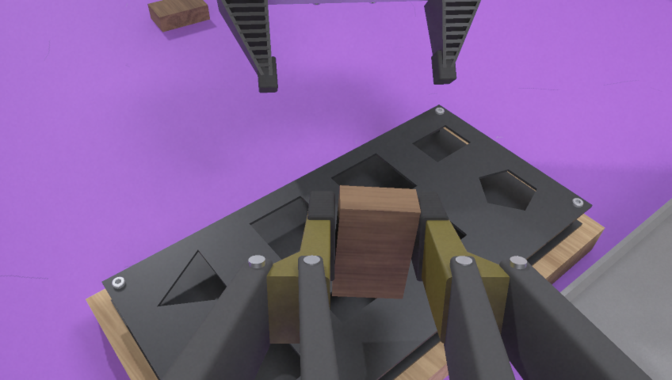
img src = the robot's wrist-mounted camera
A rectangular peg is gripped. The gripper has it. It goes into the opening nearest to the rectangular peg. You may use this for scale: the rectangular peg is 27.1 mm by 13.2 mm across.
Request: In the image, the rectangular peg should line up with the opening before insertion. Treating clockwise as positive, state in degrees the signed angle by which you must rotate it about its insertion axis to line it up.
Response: -39°

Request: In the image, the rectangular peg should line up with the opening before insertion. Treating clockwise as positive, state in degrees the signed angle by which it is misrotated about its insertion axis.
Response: +39°

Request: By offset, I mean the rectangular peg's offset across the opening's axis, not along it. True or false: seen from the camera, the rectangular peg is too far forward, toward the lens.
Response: True

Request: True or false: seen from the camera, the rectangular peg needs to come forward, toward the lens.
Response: False

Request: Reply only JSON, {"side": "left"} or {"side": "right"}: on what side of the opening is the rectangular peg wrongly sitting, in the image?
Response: {"side": "right"}

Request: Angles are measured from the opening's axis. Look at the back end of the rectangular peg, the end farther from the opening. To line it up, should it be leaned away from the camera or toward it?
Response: Toward it

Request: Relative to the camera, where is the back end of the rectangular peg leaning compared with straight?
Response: Away from the camera
